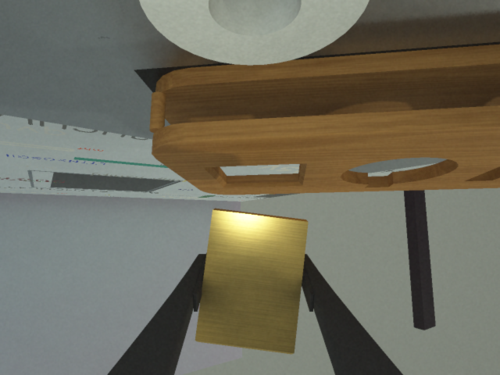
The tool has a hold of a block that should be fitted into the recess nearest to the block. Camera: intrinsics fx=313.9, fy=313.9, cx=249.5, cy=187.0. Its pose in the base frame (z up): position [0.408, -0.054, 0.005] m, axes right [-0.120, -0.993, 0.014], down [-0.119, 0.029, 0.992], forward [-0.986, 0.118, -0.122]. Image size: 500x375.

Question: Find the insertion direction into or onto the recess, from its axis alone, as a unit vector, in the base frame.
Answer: [-0.08, 0.00, -1.00]
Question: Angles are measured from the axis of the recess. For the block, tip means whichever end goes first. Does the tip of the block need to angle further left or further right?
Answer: Further left
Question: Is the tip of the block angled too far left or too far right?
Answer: Too far right
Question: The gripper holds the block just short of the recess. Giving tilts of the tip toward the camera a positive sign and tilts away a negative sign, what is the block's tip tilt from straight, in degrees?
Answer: +6°
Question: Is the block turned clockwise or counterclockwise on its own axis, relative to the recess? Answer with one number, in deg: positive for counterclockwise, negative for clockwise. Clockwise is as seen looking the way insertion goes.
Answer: -7
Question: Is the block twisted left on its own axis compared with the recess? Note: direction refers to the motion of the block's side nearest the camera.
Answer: No
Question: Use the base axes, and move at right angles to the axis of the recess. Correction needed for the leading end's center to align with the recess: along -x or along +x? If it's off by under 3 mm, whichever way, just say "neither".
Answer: -x
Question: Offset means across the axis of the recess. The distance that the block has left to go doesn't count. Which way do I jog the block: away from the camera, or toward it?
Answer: away
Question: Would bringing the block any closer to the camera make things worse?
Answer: Yes
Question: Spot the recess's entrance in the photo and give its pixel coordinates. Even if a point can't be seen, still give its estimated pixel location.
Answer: (259, 177)
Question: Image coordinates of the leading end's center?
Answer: (259, 214)
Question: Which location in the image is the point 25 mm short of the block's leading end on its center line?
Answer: (252, 270)
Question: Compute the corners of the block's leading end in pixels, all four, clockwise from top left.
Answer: (214, 208), (306, 219), (294, 218), (223, 209)
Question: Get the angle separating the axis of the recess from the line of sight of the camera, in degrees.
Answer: 76
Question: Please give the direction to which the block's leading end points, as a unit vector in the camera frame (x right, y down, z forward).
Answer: [0.12, -0.99, 0.09]
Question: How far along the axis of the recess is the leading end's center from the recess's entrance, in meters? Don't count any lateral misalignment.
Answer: 0.018 m
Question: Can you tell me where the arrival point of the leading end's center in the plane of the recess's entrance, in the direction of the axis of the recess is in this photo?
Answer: (259, 174)
